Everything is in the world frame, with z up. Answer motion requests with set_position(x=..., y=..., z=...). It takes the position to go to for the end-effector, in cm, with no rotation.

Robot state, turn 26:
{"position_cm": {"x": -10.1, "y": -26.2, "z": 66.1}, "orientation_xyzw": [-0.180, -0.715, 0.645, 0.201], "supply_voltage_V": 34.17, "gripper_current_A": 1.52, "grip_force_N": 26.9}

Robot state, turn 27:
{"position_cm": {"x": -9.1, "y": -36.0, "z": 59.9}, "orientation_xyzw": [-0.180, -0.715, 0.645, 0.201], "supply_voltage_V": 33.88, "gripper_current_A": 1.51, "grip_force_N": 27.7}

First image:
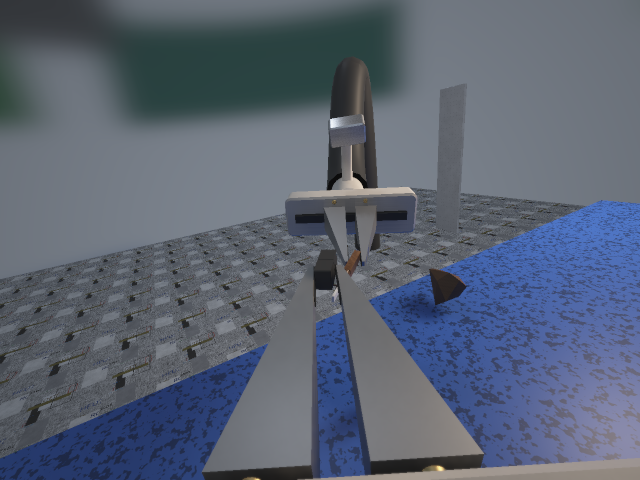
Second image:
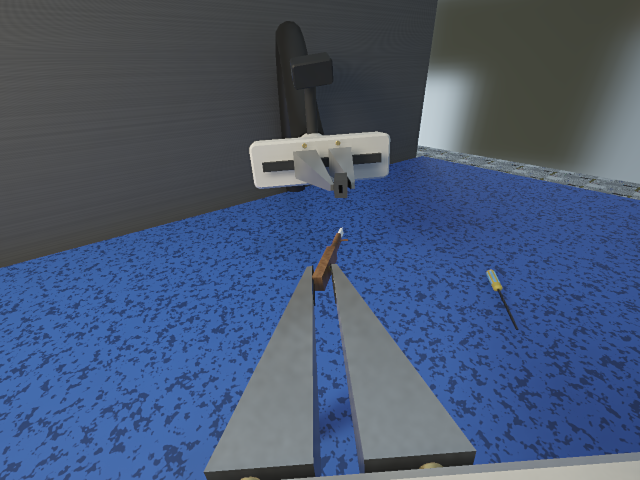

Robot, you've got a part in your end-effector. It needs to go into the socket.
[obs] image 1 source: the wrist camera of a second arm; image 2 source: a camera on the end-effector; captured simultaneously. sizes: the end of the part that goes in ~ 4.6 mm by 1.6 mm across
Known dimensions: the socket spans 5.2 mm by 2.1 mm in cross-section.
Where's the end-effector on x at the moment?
-9.1

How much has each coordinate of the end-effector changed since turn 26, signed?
{"x": 1.0, "y": -9.8, "z": -6.2}
